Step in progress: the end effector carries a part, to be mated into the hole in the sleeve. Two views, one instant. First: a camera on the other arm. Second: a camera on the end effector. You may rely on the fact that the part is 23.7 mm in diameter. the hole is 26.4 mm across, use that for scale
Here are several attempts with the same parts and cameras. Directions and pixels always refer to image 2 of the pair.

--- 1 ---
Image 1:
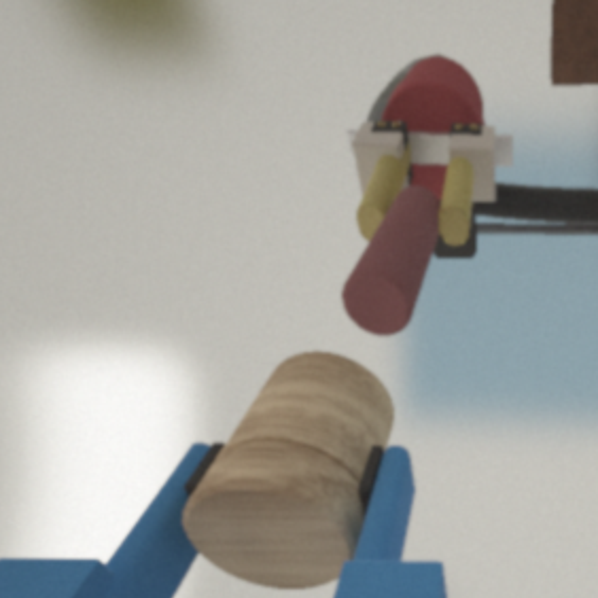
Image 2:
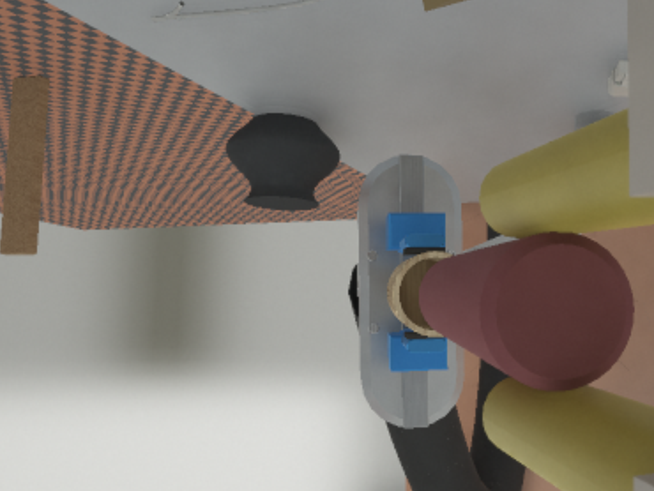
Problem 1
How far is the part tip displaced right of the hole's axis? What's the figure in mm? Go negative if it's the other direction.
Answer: 0

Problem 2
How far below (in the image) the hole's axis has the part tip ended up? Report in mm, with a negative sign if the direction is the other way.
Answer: 0

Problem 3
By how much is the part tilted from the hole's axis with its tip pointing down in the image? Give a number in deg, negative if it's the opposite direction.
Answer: 0
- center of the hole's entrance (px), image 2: (436, 293)
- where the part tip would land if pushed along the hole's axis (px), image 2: (437, 293)
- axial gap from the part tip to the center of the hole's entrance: 57 mm

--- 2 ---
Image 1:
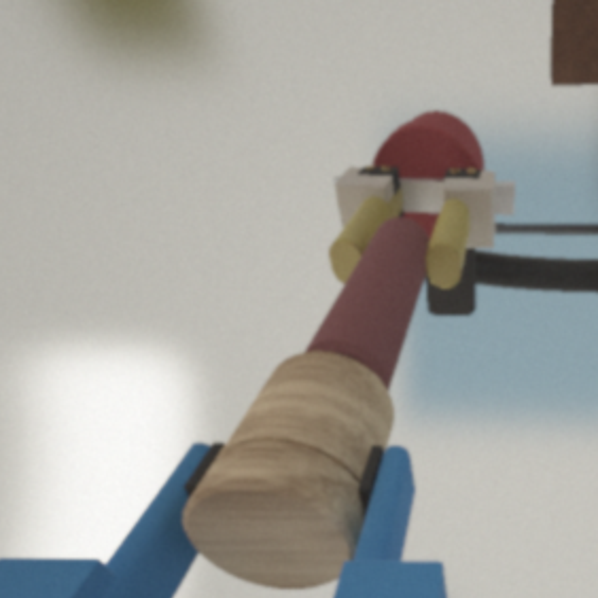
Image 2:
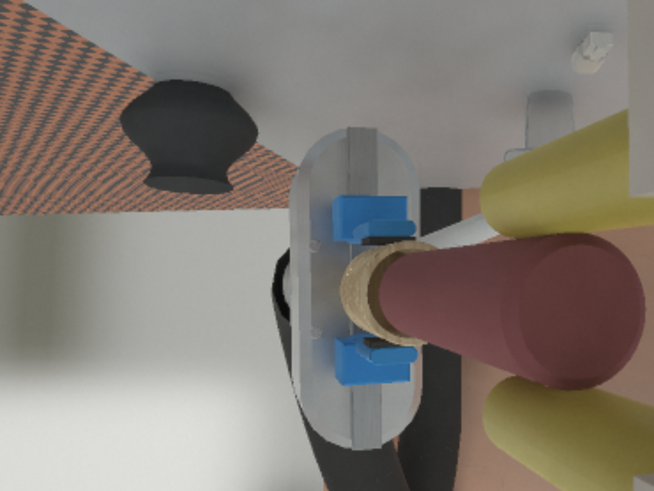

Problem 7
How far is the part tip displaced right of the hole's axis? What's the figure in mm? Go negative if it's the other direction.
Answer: 0

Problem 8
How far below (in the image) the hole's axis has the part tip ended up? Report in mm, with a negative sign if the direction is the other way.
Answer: 0

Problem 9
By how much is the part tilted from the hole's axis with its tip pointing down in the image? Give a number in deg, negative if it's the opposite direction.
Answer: 0
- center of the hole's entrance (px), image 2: (412, 293)
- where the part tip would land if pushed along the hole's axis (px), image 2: (412, 293)
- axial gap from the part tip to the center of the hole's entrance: 10 mm
